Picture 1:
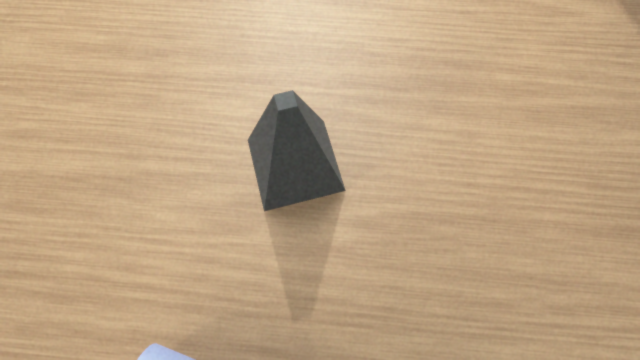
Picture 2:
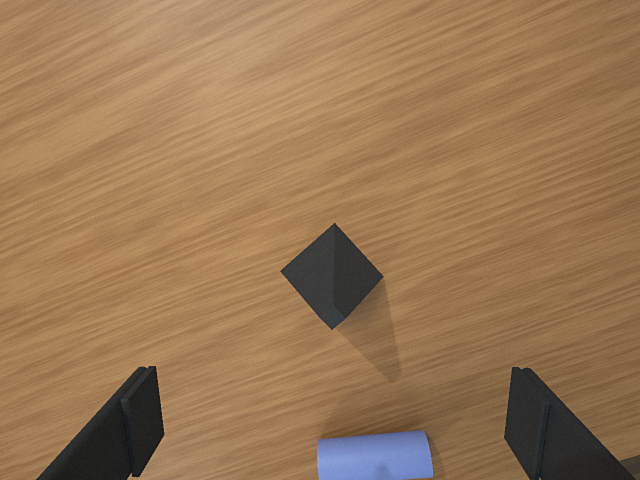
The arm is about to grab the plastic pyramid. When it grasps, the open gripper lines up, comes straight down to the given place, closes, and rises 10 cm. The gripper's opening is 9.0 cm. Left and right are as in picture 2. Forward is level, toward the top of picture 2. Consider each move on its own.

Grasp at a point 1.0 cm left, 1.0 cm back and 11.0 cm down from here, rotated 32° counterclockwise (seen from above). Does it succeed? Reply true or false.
true

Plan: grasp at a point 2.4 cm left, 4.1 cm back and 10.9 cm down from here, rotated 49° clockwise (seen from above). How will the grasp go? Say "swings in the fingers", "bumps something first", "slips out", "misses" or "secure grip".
misses

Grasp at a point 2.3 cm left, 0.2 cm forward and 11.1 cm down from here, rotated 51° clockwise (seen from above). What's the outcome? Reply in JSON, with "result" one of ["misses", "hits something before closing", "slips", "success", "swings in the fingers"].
{"result": "success"}

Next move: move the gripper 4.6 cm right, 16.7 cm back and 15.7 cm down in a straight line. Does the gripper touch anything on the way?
Yes

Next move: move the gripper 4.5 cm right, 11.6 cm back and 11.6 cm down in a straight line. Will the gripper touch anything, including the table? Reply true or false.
false

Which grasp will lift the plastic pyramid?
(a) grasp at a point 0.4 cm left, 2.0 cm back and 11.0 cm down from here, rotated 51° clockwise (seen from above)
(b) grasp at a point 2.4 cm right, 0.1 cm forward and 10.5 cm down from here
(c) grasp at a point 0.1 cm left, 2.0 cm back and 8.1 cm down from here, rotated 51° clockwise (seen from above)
(a)
